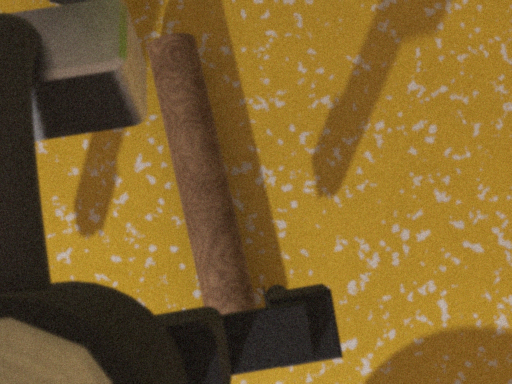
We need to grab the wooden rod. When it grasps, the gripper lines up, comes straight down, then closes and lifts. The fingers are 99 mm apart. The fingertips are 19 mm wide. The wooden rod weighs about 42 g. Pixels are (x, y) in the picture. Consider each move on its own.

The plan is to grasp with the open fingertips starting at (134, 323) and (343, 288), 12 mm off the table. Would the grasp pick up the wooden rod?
Yes

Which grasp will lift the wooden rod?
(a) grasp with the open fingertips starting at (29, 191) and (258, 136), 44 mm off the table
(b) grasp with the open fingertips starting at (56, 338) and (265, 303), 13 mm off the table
(b)
